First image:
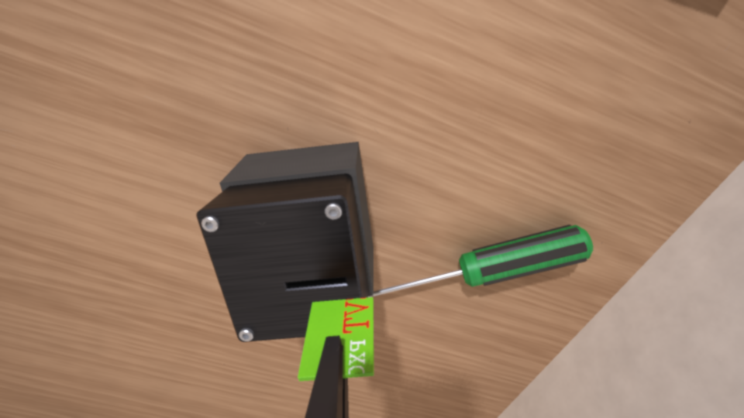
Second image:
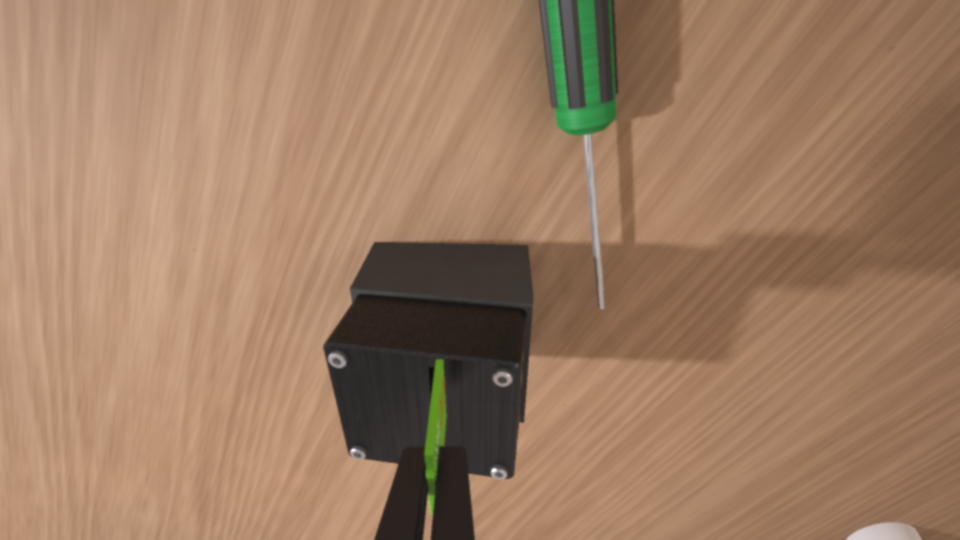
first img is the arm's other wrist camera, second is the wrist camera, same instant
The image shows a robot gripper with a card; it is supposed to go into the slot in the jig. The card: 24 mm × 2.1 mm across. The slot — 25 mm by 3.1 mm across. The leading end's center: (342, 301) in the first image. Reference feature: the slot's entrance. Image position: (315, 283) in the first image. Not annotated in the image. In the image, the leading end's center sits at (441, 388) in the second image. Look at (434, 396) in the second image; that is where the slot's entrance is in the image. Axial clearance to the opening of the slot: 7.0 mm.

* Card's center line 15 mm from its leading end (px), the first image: (339, 332)
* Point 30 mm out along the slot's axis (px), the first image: (300, 336)
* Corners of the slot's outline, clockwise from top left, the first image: (284, 283), (345, 278), (346, 284), (286, 289)
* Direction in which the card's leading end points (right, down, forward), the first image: [0.00, -0.52, 0.86]
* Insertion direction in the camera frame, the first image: [0.02, -0.38, 0.92]
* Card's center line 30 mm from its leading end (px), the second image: (432, 478)
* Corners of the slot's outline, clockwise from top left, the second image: (427, 367), (437, 368), (440, 422), (432, 421)
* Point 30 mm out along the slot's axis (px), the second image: (408, 477)
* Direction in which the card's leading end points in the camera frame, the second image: [0.00, -0.52, 0.86]
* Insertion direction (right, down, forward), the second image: [0.15, -0.51, 0.85]
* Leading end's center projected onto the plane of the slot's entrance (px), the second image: (446, 372)
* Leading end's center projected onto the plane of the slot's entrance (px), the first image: (344, 290)
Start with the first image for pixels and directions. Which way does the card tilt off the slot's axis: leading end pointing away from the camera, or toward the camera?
Toward
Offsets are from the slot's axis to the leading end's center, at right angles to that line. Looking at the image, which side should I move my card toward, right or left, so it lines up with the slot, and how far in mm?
Left, 12.2 mm
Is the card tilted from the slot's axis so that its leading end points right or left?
Left
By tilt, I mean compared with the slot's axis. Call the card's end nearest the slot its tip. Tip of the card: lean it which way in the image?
Right
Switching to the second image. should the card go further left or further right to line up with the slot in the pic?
further left
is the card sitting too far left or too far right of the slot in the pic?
too far right
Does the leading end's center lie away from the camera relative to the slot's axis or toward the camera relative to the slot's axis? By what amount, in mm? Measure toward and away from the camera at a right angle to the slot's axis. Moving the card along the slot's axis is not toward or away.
Toward, 12.2 mm
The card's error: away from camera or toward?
Toward the camera.
